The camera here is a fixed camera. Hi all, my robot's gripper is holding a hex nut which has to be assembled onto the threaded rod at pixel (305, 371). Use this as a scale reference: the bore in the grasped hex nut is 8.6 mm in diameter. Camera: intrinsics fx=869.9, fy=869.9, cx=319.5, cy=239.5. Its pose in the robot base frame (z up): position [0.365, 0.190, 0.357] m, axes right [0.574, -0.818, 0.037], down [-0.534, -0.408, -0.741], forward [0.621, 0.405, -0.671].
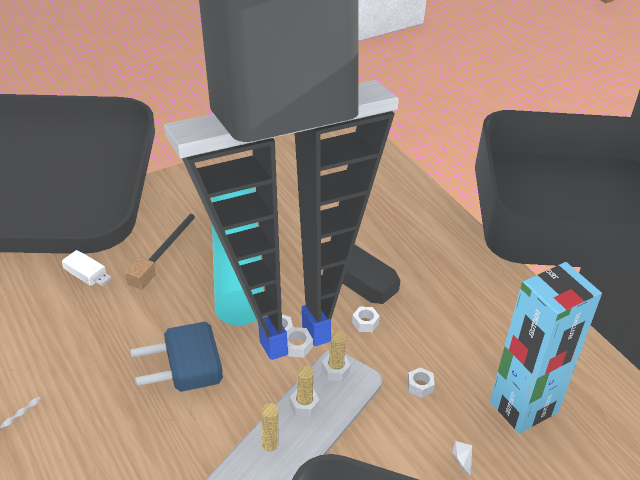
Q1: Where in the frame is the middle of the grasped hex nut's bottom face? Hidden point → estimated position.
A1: (297, 346)
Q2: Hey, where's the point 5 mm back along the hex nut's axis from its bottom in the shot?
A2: (297, 340)
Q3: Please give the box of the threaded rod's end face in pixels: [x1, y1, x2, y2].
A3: [297, 365, 313, 377]
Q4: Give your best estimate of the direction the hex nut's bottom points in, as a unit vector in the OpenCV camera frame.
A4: [0.01, 0.68, 0.73]
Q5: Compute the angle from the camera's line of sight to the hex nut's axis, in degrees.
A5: 36
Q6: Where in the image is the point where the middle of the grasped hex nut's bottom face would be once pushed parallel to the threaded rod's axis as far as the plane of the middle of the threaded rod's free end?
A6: (297, 349)
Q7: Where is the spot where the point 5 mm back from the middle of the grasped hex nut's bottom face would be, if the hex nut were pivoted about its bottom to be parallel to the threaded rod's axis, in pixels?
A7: (298, 339)
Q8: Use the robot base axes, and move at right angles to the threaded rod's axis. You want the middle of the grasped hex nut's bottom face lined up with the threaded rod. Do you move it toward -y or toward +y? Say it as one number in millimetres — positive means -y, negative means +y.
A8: +11.1
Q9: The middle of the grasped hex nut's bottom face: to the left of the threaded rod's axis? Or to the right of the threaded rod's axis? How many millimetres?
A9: 4.2 mm left
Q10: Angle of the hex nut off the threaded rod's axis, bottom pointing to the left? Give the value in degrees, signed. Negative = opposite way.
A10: -3
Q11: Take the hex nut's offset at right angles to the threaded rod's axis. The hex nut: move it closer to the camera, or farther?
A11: Closer
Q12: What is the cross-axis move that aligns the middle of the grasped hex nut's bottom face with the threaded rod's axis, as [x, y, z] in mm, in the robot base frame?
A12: [-8.8, -11.1, 0.0]
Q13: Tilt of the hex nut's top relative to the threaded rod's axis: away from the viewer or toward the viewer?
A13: toward
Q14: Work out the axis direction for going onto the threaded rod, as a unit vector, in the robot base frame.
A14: [0.00, 0.00, -1.00]
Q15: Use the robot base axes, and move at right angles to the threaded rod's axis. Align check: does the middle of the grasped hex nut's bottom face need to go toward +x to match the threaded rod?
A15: no
